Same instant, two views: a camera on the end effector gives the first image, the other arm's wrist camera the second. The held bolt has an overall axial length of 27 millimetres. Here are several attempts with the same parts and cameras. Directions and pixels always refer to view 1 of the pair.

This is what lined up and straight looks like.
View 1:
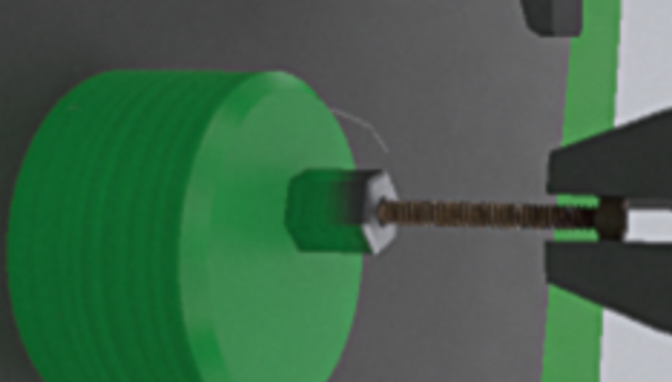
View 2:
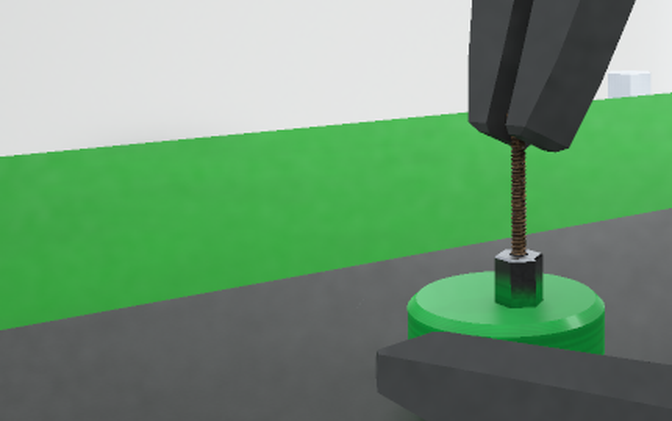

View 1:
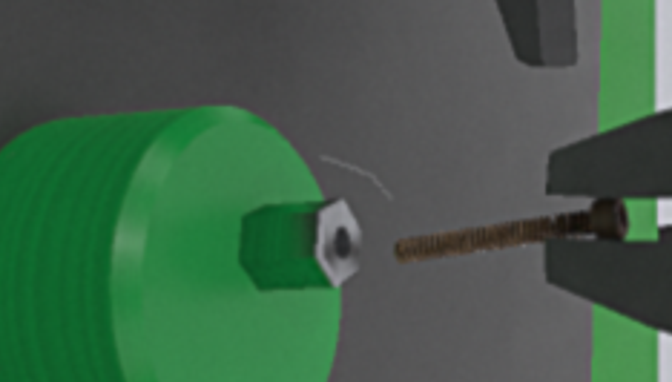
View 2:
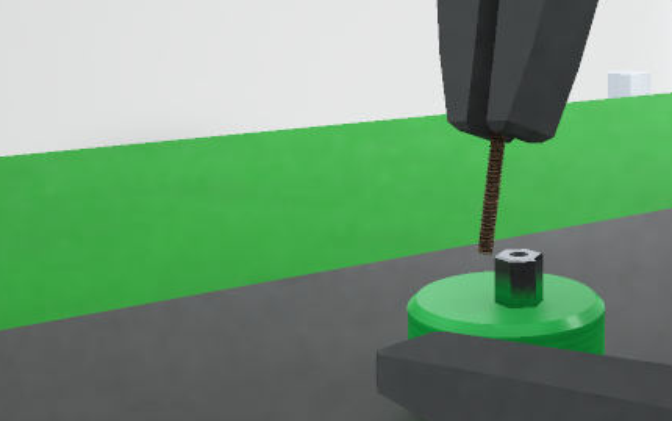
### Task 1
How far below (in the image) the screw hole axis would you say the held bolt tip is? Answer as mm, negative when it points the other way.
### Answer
1.3
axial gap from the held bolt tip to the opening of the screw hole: 2.0 mm

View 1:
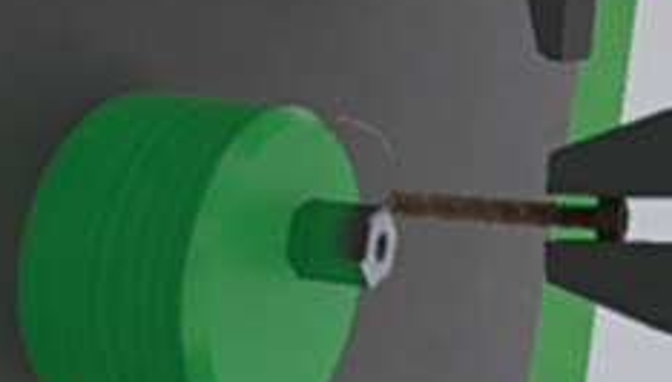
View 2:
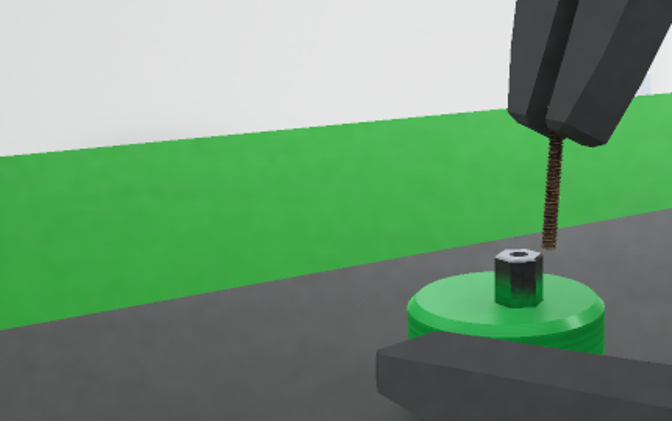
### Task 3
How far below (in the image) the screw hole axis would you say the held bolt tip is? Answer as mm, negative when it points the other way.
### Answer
-5.0
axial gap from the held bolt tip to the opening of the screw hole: 1.5 mm

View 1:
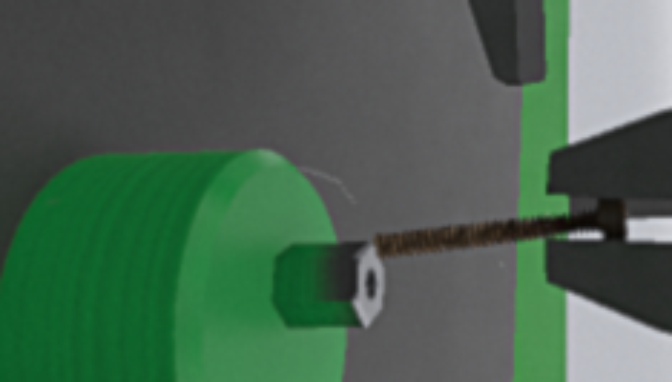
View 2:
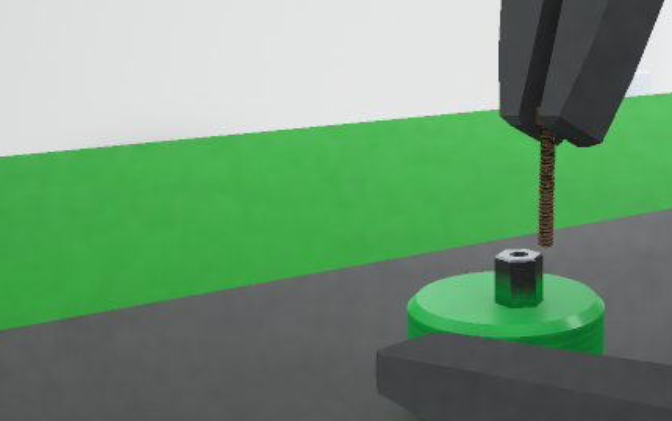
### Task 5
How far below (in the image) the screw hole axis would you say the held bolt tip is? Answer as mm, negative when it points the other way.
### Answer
-4.0
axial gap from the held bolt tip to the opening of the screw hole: 1.8 mm

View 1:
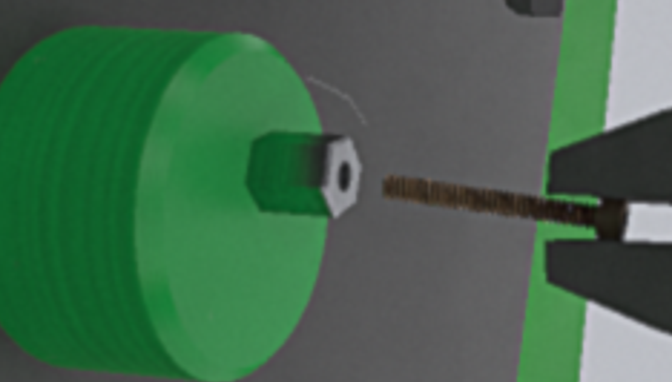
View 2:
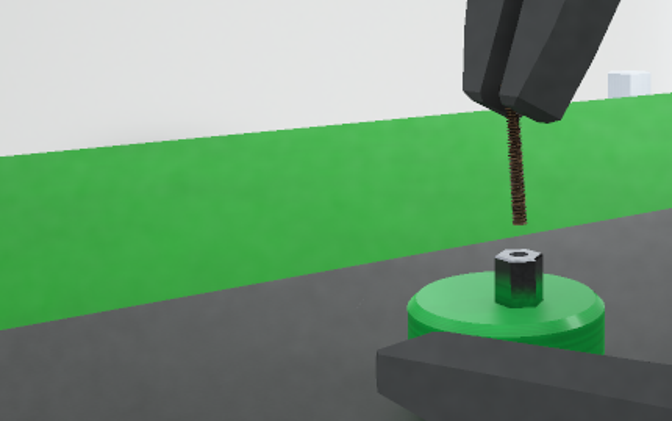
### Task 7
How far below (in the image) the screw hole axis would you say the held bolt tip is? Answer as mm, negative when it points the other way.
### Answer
0.8
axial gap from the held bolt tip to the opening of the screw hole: 5.5 mm

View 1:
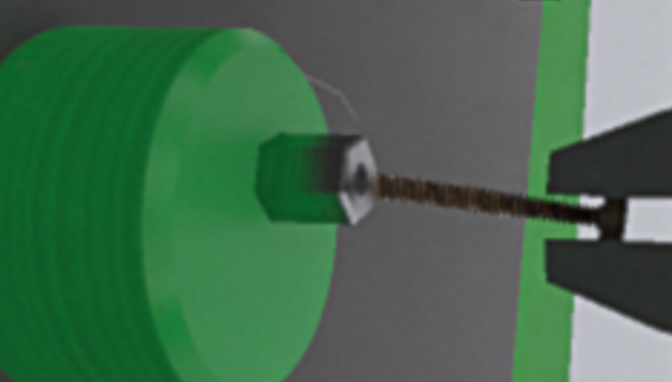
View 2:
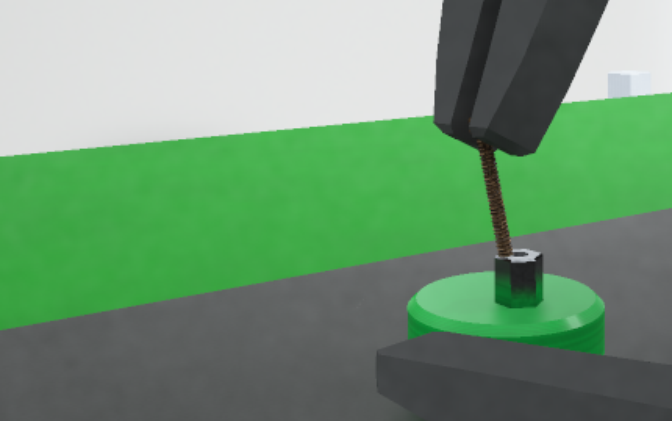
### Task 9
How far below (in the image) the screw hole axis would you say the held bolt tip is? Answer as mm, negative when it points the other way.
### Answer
0.5
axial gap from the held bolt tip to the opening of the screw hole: 0.4 mm
